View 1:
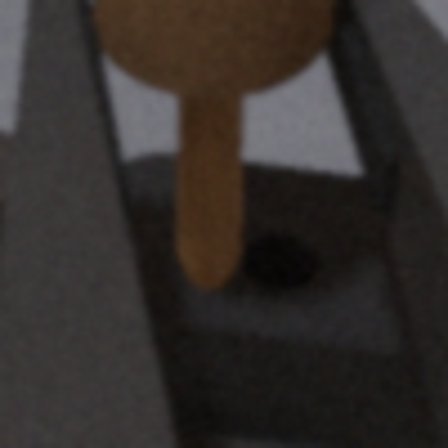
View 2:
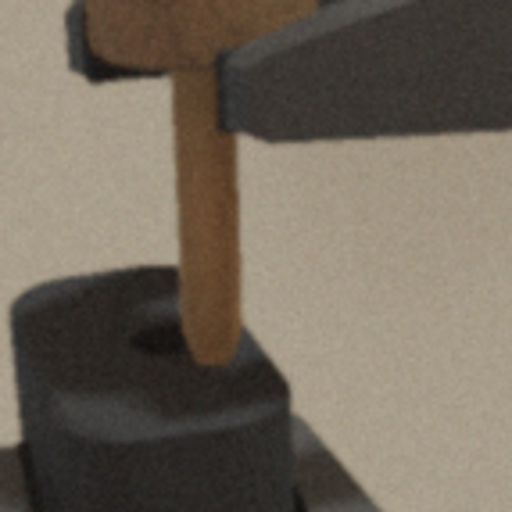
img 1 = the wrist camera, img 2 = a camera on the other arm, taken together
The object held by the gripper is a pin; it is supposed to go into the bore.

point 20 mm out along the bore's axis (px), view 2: [154, 90]
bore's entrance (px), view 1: [279, 262]
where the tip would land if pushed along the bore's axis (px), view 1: [208, 275]
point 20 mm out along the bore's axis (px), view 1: [289, 61]
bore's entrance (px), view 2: [167, 339]
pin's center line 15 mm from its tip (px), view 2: [206, 169]

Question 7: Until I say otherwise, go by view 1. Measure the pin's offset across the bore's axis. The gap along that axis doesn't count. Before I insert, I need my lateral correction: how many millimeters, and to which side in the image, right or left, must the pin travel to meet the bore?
5.2 mm, right

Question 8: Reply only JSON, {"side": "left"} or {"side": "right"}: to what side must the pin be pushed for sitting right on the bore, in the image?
{"side": "right"}
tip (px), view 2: [213, 357]
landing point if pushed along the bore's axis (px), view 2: [213, 359]
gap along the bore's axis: 0.2 mm

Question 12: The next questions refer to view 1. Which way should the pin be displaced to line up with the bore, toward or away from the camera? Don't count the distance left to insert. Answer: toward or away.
away

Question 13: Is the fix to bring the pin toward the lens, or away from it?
Away from the lens, 1.7 mm.
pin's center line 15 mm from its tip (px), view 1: [210, 127]
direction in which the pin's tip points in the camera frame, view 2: [0.11, 0.86, 0.50]
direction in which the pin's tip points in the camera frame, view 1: [0.08, 0.73, 0.68]
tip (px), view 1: [208, 274]
